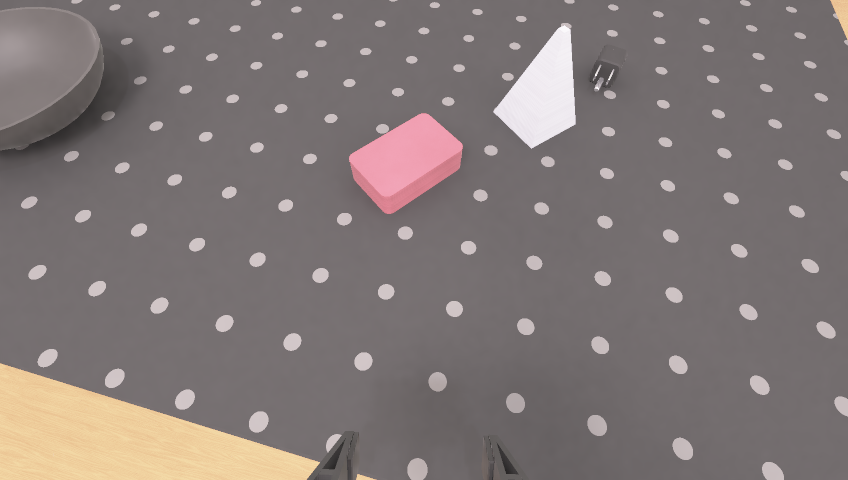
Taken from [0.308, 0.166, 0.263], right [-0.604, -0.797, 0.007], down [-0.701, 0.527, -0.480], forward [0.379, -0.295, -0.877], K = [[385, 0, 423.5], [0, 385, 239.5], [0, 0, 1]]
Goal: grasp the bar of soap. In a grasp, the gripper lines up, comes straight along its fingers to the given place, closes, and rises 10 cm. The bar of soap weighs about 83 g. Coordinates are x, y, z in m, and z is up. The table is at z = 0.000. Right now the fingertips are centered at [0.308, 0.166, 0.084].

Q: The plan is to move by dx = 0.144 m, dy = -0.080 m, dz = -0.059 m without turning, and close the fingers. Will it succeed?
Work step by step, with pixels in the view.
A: Open fingertips: [357, 199] and [424, 200]
Their height above the table: 0.026 m
Way in: clear.
Between the pads: nothing. They close 0.004 m short of it.
Answer: No.
